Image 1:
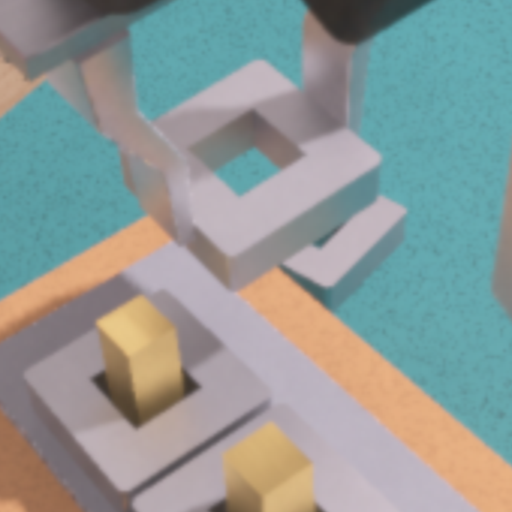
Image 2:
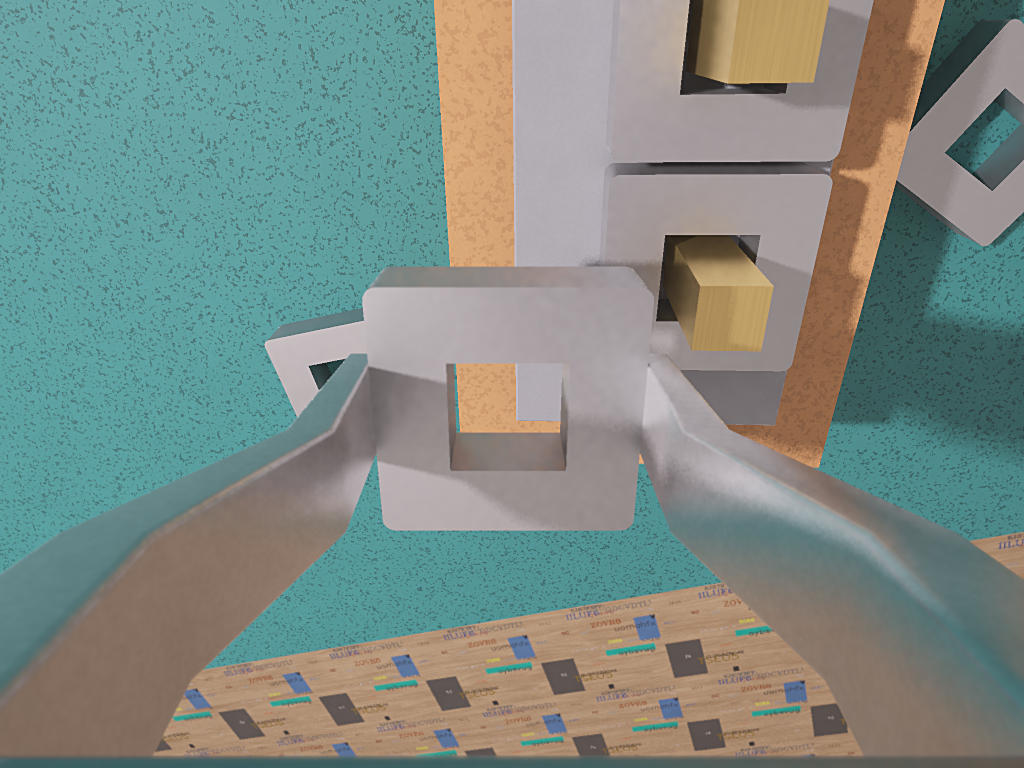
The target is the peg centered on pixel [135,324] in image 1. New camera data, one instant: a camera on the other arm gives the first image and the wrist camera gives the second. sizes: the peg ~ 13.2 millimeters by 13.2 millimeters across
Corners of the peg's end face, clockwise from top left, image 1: [96, 322], [141, 294], [175, 327], [128, 356]

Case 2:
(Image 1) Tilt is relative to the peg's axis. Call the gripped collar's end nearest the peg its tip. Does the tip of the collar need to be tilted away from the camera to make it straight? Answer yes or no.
no

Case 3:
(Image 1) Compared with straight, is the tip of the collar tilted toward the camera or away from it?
The tip is tilted 6° away from the camera.

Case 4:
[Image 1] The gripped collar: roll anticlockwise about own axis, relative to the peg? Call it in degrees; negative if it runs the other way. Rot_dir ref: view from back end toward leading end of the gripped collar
-1

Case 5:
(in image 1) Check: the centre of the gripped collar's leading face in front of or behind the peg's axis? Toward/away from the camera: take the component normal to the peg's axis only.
Behind

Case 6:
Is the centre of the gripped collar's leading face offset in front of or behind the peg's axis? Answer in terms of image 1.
Behind

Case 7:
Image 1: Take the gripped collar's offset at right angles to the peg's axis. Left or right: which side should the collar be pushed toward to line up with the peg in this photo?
left
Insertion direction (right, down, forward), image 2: [0.06, -0.48, 0.88]
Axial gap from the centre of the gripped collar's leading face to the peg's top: 0.99 cm
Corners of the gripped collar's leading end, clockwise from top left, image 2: [378, 266], [638, 266], [619, 487], [396, 487]
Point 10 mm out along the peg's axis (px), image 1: [130, 295]
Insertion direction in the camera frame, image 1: [0.15, 0.73, 0.67]
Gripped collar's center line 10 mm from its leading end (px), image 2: [508, 408]
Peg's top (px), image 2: [731, 319]
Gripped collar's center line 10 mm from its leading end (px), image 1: [246, 162]
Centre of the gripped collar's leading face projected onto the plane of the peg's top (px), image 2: [511, 360]
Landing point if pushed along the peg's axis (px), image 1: [250, 218]
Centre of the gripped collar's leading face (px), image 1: [248, 189]
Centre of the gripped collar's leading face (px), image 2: [508, 385]
